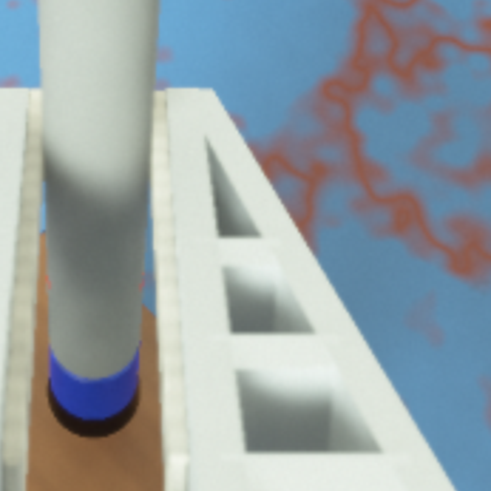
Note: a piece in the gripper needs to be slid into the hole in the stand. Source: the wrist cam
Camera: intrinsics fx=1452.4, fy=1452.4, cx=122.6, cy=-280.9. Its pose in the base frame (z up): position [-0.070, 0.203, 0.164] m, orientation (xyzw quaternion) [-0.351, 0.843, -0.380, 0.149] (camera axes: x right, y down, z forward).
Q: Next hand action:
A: It's lined up and straight, so push it straight in.
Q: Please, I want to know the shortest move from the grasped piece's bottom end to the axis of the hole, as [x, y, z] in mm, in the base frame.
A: [-0.2, 0.2, 0.0]
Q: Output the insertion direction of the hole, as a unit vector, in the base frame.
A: [0.00, 0.00, -1.00]
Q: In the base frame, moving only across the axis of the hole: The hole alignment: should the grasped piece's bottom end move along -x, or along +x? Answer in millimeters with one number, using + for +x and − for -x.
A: 0
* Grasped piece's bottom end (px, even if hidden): (94, 378)
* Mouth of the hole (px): (94, 389)
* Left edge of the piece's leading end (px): (60, 379)
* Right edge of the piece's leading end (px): (127, 378)
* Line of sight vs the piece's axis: 23.7 deg
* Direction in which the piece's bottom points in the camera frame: [-0.02, 0.74, 0.67]
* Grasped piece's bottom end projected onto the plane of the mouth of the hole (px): (94, 386)
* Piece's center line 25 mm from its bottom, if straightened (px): (94, 246)
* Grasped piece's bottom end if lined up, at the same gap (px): (94, 381)
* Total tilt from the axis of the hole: 0.3 deg
